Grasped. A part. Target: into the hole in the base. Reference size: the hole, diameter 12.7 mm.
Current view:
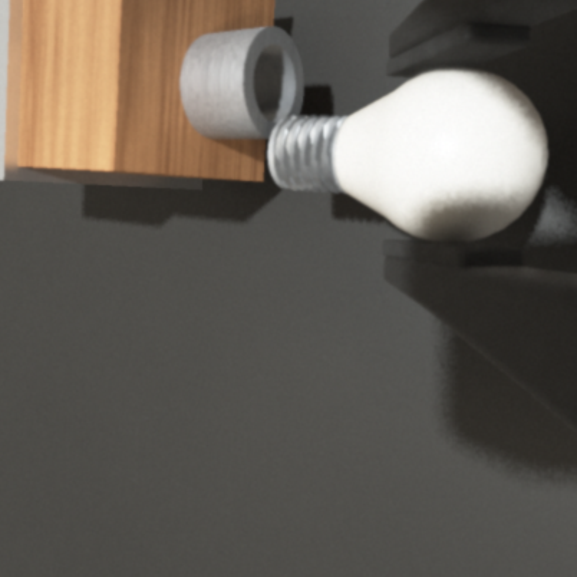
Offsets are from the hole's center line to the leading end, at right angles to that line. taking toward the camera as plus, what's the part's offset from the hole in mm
+3.7 mm

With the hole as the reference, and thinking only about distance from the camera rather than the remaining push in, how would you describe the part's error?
Closer to the camera than the target

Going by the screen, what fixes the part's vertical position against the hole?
Bring it higher
